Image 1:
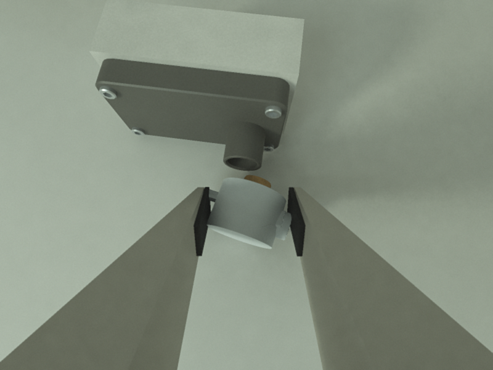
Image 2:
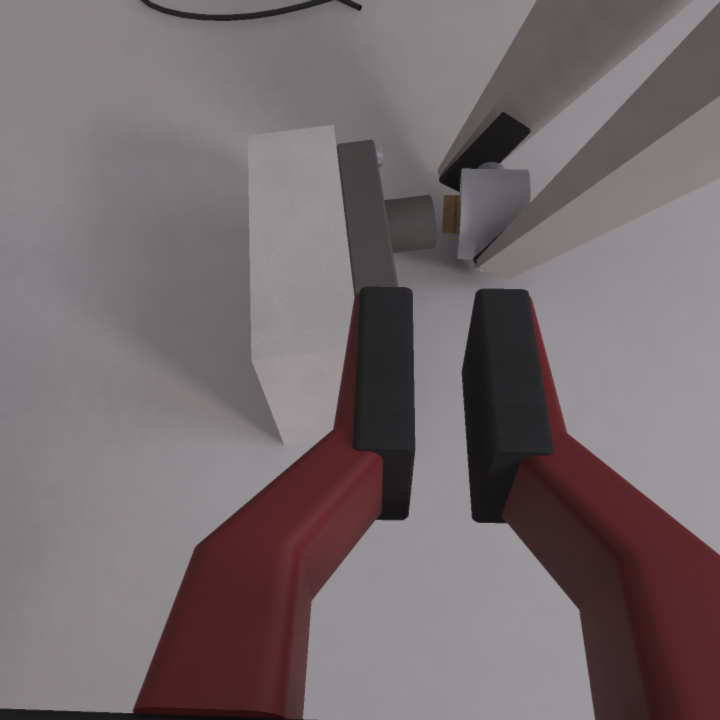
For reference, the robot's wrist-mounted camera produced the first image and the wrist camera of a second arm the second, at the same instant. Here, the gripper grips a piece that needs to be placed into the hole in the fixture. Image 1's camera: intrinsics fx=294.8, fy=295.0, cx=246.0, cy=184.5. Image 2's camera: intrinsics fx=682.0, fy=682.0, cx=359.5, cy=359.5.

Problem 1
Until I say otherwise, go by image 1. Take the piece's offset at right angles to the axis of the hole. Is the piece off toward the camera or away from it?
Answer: away
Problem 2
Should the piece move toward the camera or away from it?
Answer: toward
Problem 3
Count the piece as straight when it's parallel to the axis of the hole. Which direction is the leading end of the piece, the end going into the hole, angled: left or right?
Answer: right
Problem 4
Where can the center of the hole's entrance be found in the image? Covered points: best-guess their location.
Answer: [242, 164]
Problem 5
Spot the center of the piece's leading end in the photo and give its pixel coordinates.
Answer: [258, 180]
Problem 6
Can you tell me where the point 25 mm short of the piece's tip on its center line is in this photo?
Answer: [240, 232]
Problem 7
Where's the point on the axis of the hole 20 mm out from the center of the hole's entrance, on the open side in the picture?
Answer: [235, 207]
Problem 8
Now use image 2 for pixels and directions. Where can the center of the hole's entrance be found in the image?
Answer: [432, 221]
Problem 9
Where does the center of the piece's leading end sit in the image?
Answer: [443, 214]
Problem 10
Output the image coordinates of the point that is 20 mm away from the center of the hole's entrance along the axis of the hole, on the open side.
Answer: [492, 214]
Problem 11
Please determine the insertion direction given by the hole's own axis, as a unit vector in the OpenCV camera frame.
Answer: [-0.99, 0.12, 0.01]
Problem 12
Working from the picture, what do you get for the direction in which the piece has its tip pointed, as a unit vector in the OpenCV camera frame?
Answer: [-0.99, -0.04, 0.11]
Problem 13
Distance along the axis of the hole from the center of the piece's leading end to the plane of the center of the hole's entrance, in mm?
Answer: 5 mm
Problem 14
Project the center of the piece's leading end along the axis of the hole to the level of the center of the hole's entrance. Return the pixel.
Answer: [428, 215]
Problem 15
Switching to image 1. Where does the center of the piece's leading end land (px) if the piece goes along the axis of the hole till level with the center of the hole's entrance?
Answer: [259, 170]
